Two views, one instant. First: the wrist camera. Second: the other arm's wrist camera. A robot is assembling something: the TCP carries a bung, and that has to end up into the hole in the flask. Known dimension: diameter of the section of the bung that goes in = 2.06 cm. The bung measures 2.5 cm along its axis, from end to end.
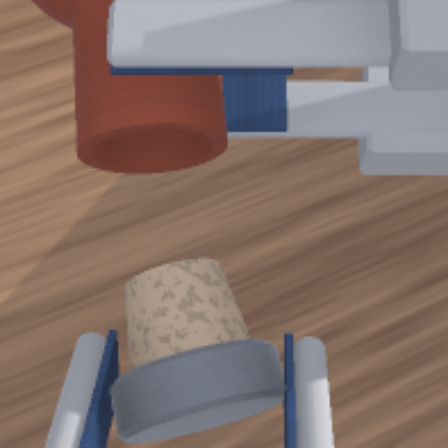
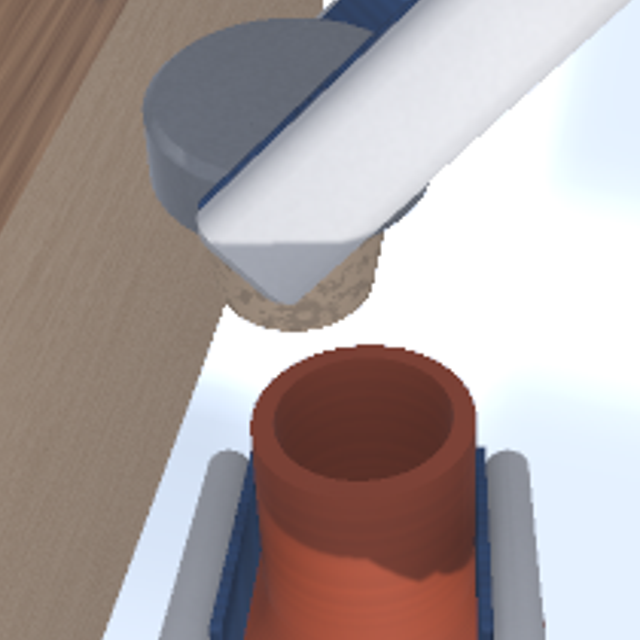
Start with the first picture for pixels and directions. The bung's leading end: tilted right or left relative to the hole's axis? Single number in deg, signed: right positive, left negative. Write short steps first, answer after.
Leading end at [172, 276]
20 mm back along its center line: [198, 390]
If it were straight, that would be at [181, 394]
The difference has a component of 17.8 px right
At about 6.0 px/mm, that's 17.8 / 6.0 = 3.0 mm
Its rear end leans asin(3.0 / 20) = 9° that way, so its leading end points left
Final answer: -9

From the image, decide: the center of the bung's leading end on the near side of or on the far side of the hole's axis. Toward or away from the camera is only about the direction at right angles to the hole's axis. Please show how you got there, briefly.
The first picture: leading end at [172, 276], hole at [153, 150]
The second picture: leading end at [297, 274], hole at [363, 415]
Let g be the gap along the axis, d the offset away from the first picture's camera, and s the offset to the right in the first picture
s ≈ 2.0 mm
In the first picture it looks 22.3 mm out along the axis: 0.94 g + 0.33 d = 22.3
In the second picture it looks -6.7 mm across the axis (right is positive): -0.99 d - 0.16 s = -6.7
Solving: g = 21.5 mm, d = 6.4 mm
Final answer: Far side

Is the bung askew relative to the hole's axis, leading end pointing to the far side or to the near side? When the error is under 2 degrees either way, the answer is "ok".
Far side

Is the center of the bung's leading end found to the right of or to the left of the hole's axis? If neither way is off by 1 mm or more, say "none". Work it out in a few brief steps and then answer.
Leading end at [172, 276], hole at [153, 150]
Gap along the axis ≈ 21.4 mm
Pushed straight in, it lands at [164, 160]
Its miss has a component of 11.1 px right
Scale that way ≈ 5.53 px/mm
Offset = 11.1 / 5.53 = 2.0 mm
Final answer: Right
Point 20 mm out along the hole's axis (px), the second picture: [358, 277]
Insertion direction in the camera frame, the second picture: [0.00, 0.89, 0.46]
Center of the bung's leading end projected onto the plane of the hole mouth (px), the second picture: [307, 424]
